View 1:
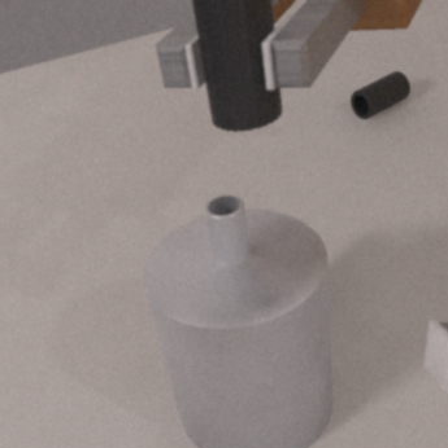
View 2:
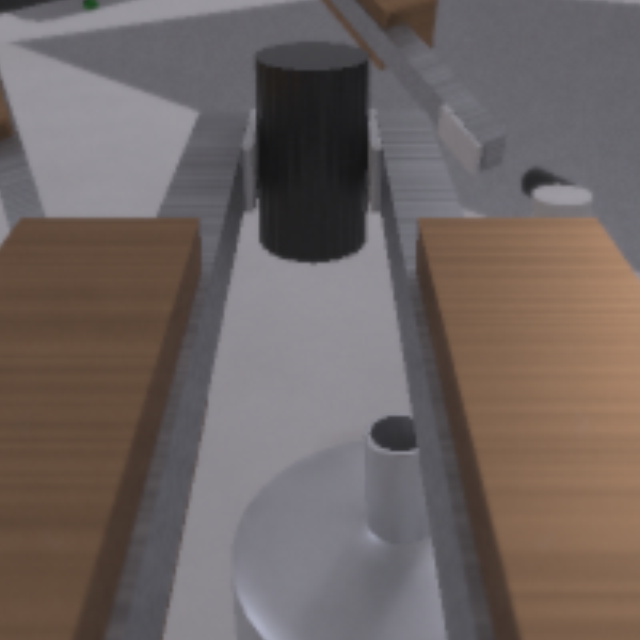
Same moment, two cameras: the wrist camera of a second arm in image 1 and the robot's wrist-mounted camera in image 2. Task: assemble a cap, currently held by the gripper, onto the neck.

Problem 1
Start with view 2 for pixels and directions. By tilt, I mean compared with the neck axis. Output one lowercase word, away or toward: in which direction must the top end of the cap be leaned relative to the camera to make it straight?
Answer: away
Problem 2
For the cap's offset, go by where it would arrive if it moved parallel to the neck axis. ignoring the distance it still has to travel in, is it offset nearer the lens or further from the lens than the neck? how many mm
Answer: further from the lens, 5.5 mm
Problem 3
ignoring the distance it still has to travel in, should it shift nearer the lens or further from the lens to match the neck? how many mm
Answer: nearer the lens, 5.5 mm
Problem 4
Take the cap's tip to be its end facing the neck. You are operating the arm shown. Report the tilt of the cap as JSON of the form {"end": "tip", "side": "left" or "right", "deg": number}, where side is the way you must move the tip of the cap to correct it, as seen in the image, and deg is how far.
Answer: {"end": "tip", "side": "right", "deg": 2}
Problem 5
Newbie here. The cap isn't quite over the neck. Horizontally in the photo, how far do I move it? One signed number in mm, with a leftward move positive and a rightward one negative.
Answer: -13.0 mm
